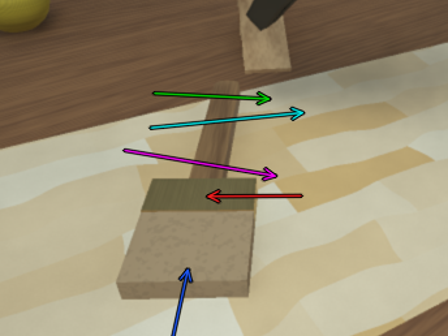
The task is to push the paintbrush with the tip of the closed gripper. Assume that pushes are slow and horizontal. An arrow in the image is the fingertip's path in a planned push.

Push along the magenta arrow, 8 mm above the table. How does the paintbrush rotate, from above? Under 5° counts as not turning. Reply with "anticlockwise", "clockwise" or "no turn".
clockwise

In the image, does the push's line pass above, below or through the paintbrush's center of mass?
Above it

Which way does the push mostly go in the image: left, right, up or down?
right
